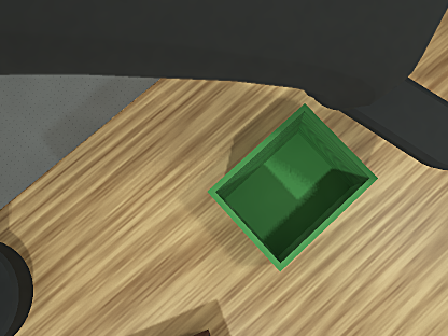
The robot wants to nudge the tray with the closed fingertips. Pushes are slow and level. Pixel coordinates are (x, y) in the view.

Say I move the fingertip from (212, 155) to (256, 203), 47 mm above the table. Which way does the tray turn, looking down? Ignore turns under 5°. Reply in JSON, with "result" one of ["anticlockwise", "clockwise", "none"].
{"result": "anticlockwise"}
